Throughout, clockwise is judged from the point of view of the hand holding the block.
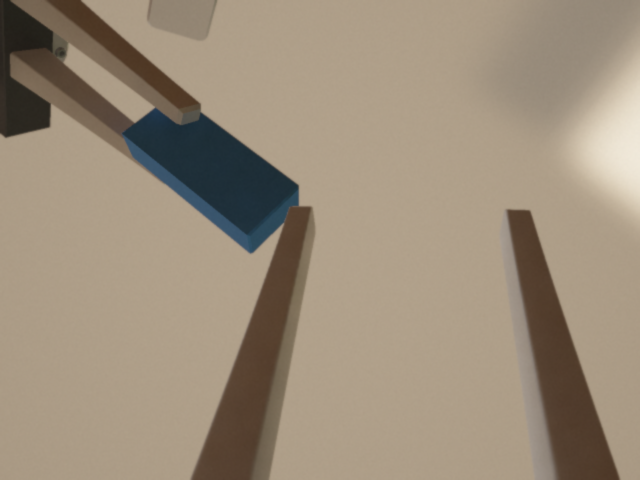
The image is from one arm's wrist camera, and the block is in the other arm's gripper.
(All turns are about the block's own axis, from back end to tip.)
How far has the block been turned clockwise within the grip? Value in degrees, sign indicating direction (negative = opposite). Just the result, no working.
28

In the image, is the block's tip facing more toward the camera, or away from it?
Toward

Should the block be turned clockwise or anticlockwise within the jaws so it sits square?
Anticlockwise
